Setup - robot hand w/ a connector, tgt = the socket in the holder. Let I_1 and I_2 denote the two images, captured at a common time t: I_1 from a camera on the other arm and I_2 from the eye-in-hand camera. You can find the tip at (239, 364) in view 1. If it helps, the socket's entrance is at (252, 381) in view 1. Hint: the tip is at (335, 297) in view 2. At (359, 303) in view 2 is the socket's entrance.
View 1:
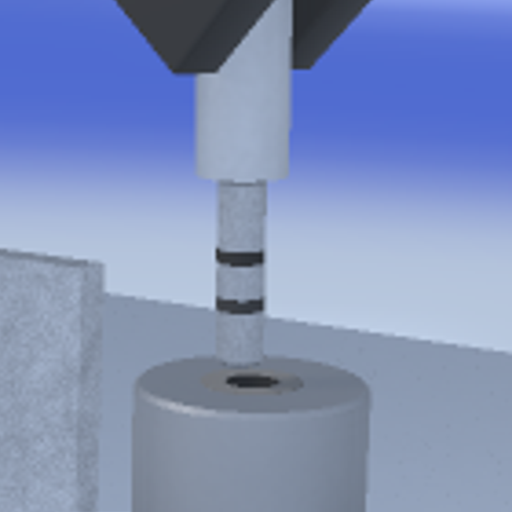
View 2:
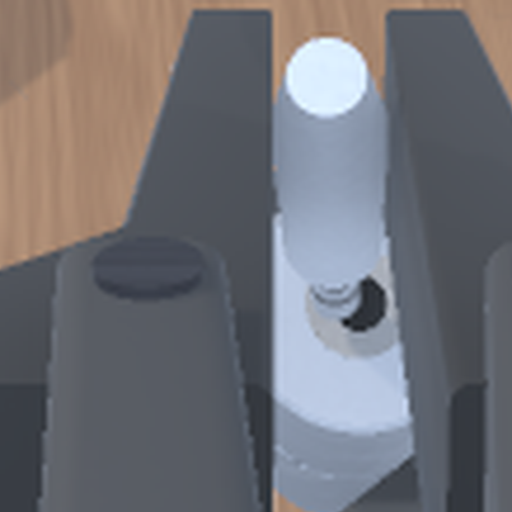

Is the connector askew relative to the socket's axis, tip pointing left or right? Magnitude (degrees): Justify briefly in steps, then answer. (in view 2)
Tip at (335, 297)
30 mm back along its center line: (329, 152)
If it were straight, that would be at (347, 148)
The difference has a component of 17.6 px left
At about 17.17 px/mm, that's 17.6 / 17.17 = 1.0 mm
Its rear end leans asin(1.0 / 30) = 2° that way, so its tip points right
Final answer: right, 2°
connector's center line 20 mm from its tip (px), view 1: (243, 89)
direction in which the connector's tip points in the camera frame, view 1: [-0.01, 0.97, 0.23]
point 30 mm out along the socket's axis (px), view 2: (376, 157)
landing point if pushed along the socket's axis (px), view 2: (334, 303)
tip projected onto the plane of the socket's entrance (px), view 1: (239, 386)
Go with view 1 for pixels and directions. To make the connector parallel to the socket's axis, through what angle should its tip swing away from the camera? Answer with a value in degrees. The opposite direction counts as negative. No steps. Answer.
-2
